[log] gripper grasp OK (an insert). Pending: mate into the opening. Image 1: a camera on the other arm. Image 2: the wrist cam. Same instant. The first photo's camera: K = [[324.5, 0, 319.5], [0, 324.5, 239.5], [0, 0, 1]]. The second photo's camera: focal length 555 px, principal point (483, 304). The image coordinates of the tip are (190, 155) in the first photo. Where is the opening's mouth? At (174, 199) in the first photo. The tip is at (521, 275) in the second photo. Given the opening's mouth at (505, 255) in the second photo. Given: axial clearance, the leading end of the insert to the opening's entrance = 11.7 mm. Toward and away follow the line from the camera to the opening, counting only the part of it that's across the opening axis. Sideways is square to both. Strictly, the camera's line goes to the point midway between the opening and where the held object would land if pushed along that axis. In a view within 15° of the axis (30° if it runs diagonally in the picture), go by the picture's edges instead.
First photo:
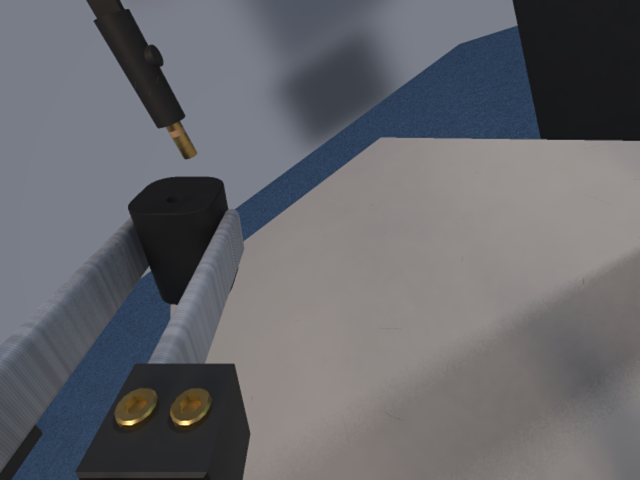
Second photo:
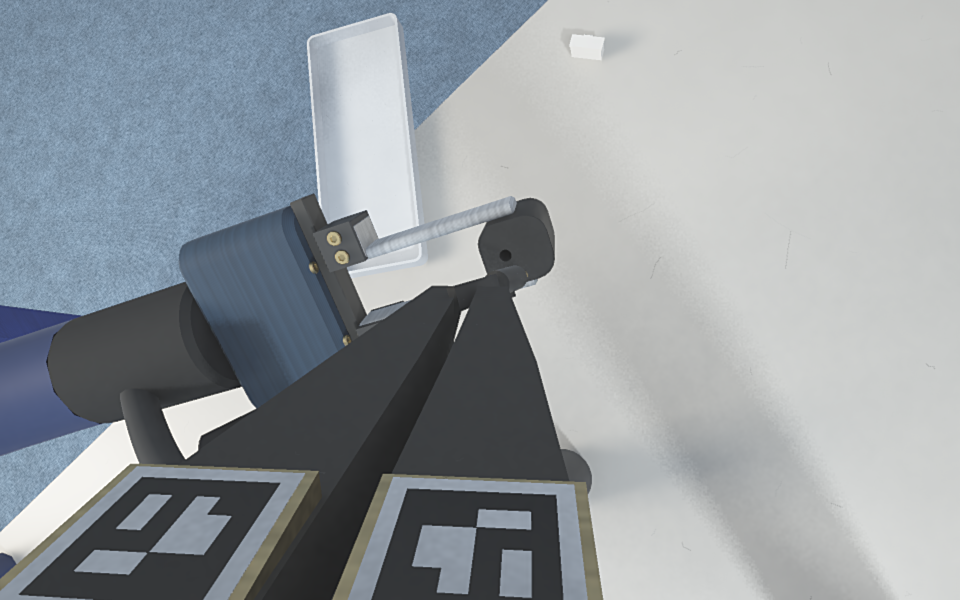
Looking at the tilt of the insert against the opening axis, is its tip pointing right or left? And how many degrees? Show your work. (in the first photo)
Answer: Tip at (190, 155)
30 mm back along its center line: (127, 44)
If it were straight, that would be at (163, 37)
The difference has a component of 37.5 px left
At about 4.47 px/mm, that's 37.5 / 4.47 = 8.4 mm
Its rear end leans asin(8.4 / 30) = 16° that way, so its tip points right
So: 16° right

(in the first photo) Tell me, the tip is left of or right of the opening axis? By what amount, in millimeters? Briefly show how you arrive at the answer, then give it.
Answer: Tip at (190, 155), opening at (174, 199)
Gap along the axis ≈ 11.7 mm
Pushed straight in, it lands at (198, 191)
Its miss has a component of 25.8 px right
Scale that way ≈ 3.42 px/mm
Offset = 25.8 / 3.42 = 7.5 mm
So: 7.5 mm right

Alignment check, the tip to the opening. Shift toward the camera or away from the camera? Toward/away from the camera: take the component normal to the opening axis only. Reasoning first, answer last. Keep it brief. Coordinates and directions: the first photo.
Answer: The first photo: tip at (190, 155), opening at (174, 199)
The second photo: tip at (521, 275), opening at (505, 255)
Let g be the gap along the axis, d the offset away from the first photo's camera, and s the offset to the right in the first photo
s ≈ 7.6 mm
In the first photo it looks 11.5 mm out along the axis: 0.91 g + 0.41 d - 0.02 s = 11.5
In the second photo it looks 5.2 mm out along the axis: 0.29 g - 0.81 d + 0.5 s = 5.2
Solving: g = 11.7 mm, d = 2.5 mm
So: toward
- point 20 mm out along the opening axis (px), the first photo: (155, 132)
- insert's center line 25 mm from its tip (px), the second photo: (505, 281)
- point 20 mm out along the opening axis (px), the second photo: (500, 271)
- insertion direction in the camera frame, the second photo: [0.12, -0.36, 0.93]
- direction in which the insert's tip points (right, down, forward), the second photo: [0.28, -0.13, 0.95]
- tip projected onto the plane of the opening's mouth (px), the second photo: (523, 265)

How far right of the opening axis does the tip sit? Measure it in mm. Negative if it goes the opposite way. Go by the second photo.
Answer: +7.6

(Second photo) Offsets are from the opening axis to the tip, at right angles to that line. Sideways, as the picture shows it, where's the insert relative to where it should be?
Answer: Too far right
